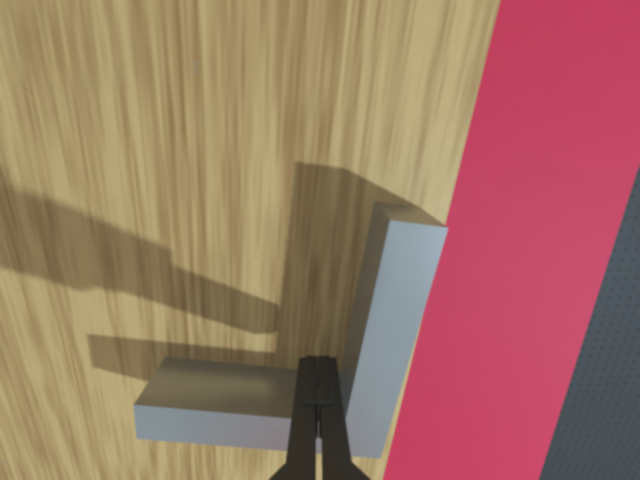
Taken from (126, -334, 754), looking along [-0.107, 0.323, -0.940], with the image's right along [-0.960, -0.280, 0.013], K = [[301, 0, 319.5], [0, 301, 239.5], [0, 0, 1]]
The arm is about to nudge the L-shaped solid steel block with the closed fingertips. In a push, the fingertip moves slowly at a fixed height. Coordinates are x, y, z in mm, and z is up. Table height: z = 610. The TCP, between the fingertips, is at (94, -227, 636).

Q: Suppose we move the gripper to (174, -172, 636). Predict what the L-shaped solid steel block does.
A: It slides, and turns counterclockwise by about 10° (seen from above).
